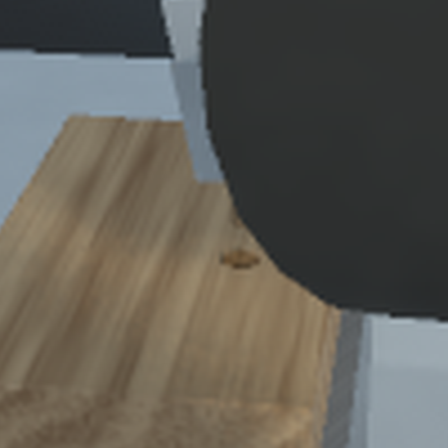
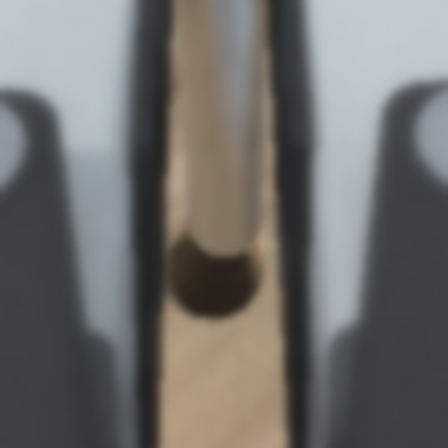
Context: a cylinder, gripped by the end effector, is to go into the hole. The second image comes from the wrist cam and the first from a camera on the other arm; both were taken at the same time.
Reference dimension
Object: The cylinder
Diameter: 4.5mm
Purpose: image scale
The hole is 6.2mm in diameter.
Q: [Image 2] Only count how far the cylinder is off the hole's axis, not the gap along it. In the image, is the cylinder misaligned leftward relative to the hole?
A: No
